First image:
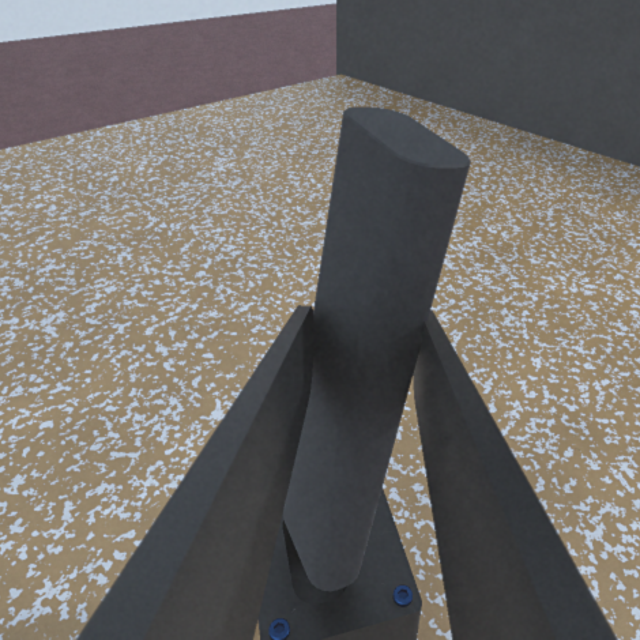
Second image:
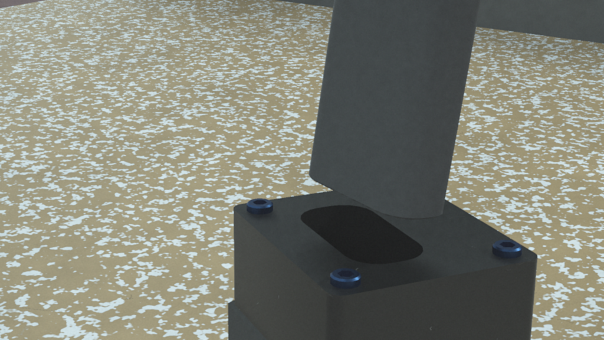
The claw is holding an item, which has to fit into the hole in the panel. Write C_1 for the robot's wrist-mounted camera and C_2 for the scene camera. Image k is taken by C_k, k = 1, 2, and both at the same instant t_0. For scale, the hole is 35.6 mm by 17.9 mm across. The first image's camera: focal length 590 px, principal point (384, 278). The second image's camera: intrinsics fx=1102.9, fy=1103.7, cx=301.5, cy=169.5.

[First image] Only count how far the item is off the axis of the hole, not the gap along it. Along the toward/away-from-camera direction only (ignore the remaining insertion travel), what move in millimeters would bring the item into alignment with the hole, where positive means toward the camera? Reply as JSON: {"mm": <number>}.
{"mm": -3}
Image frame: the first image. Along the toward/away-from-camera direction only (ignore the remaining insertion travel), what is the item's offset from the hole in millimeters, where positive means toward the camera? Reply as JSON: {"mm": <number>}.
{"mm": 3}
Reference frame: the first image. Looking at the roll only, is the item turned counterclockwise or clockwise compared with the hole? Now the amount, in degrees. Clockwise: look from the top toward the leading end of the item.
11 deg counterclockwise
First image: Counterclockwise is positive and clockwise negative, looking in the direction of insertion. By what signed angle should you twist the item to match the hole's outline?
-11°
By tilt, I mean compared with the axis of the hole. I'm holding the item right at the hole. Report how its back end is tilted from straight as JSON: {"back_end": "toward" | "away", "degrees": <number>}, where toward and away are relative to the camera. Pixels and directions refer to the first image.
{"back_end": "away", "degrees": 2}
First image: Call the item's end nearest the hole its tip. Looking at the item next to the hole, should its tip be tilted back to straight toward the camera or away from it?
Its tip should be tilted back away from the camera.
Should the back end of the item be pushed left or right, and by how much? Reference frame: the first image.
Left, 8°
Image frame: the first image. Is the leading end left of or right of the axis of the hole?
right
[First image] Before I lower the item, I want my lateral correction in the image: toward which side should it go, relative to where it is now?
The left.
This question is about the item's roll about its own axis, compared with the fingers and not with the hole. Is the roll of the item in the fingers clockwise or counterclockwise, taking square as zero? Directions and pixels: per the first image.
counterclockwise
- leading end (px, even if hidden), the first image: (320, 540)
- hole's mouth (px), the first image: (314, 549)
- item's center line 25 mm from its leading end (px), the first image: (330, 488)
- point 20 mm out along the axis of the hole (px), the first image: (313, 513)
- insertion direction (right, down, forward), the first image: [-0.05, 0.83, 0.55]
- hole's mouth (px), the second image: (359, 232)
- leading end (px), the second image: (373, 194)
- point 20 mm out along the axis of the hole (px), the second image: (362, 146)
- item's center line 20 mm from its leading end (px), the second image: (388, 104)
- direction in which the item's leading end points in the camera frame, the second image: [-0.14, 0.96, 0.25]
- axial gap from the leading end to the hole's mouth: 10 mm
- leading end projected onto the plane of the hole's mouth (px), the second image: (372, 236)
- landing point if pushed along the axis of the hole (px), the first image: (320, 558)
